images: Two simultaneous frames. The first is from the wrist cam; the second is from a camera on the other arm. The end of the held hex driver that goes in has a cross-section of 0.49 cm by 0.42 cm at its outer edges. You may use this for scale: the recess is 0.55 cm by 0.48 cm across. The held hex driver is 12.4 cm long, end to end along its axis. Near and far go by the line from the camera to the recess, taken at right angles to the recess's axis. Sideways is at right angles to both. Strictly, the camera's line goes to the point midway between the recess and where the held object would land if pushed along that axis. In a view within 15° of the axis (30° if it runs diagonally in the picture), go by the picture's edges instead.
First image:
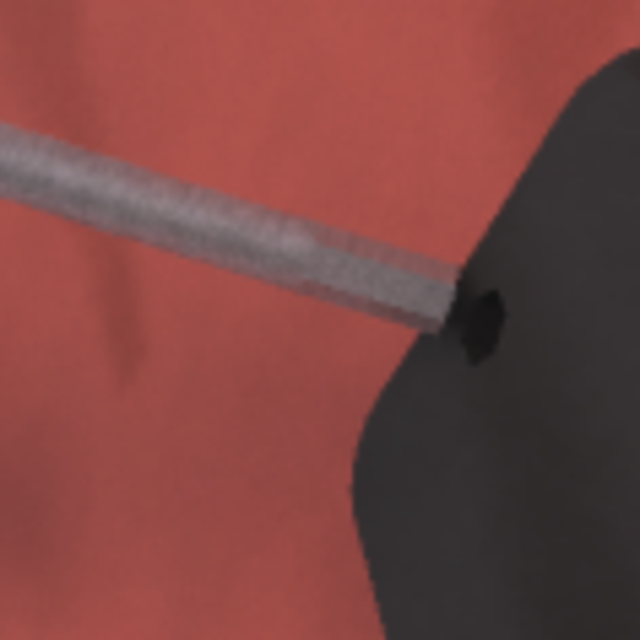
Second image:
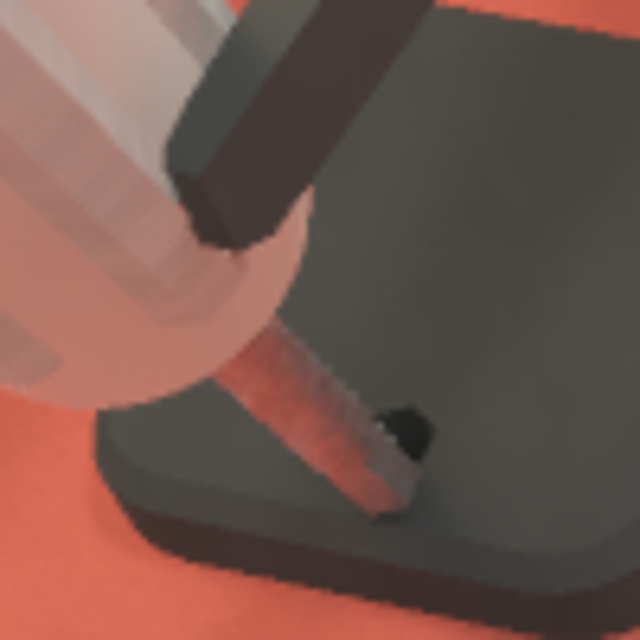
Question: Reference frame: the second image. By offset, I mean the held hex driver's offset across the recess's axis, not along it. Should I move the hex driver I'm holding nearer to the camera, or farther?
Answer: I should move it farther.
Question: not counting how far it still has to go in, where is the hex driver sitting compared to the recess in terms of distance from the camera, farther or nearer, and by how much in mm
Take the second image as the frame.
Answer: nearer, 3.4 mm
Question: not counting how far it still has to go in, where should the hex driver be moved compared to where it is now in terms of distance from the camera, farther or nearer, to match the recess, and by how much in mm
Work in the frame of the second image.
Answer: farther, 3.4 mm
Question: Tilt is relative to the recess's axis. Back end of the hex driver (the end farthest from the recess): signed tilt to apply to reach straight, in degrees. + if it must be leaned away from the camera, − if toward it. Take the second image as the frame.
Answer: 20°
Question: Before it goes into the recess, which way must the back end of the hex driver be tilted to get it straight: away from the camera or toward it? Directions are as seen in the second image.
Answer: The back end must be tilted 20° away from the camera.
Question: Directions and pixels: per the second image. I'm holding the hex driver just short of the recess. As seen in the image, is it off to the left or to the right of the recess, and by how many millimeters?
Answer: To the left, 1.8 mm
